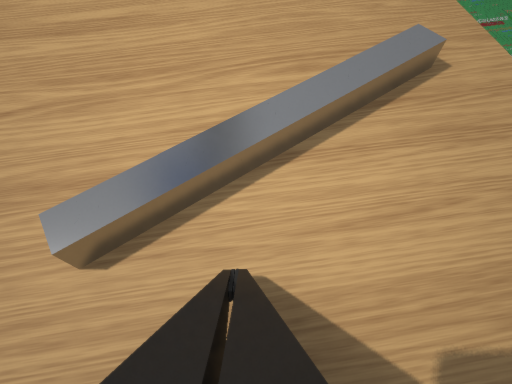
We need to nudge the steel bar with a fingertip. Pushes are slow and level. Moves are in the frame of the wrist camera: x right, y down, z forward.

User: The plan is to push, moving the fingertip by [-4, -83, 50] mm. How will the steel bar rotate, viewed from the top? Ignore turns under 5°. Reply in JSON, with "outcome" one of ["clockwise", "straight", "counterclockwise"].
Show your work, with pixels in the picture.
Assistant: The push goes from [235, 273] to [233, 105].
In the picture, it goes mostly up.
The center of mass is at [280, 124].
The push's line passes left of the center of mass.
Pushing up, left of the center of mass, turns it clockwise.
Answer: {"outcome": "clockwise"}
